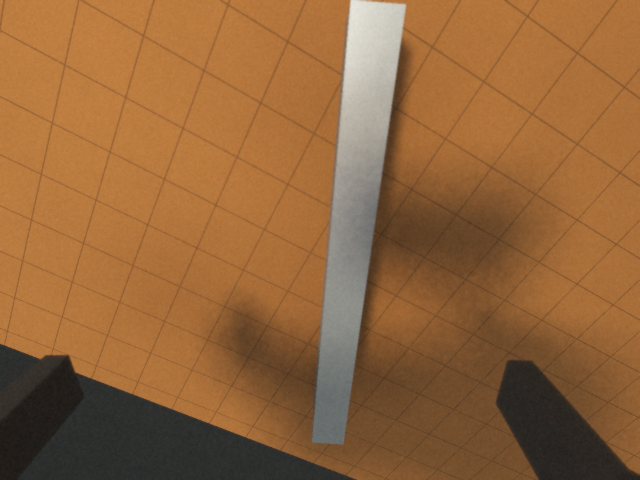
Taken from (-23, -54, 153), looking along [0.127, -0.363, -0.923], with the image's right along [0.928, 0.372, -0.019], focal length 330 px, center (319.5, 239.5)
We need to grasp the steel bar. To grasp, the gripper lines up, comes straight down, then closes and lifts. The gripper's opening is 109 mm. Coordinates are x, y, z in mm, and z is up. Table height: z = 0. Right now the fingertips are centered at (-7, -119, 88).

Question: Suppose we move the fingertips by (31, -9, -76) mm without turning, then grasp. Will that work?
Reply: Yes.
